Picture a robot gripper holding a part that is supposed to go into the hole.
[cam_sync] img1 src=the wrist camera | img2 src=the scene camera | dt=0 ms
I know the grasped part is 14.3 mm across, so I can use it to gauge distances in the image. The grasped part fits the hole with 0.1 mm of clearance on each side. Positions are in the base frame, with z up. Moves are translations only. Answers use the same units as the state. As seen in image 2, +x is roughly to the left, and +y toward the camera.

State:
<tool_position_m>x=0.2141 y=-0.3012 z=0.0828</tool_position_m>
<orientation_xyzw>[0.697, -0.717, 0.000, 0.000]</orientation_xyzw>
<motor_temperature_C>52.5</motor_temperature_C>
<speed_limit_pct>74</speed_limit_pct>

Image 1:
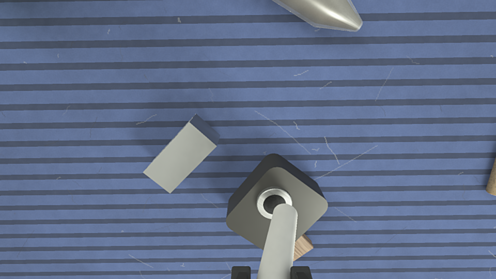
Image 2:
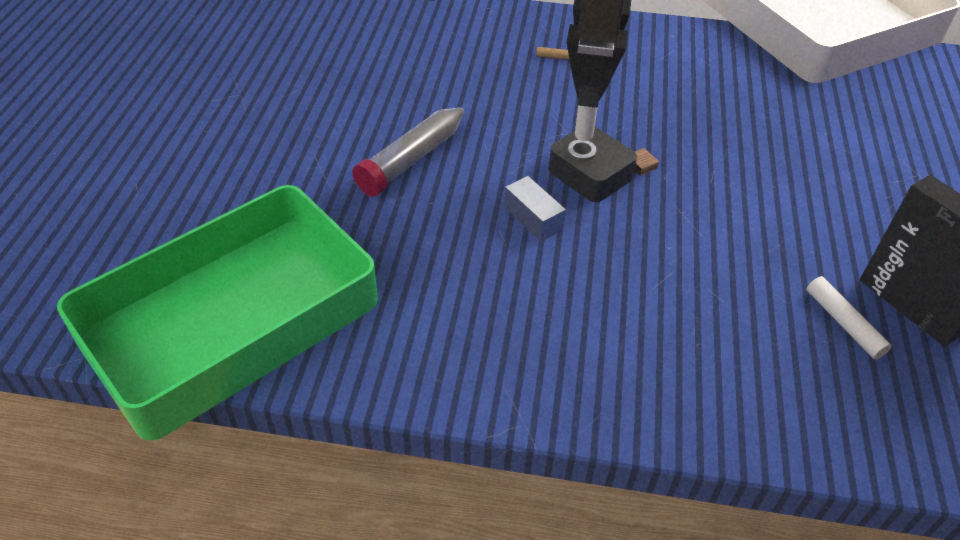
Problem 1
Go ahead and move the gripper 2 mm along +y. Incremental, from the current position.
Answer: x=0.0000 y=0.0020 z=0.0000
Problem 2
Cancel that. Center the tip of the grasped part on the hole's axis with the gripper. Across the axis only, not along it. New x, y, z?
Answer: x=0.2141 y=-0.2959 z=0.0828
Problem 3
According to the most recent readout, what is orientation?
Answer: [0.697, -0.717, 0.000, 0.000]
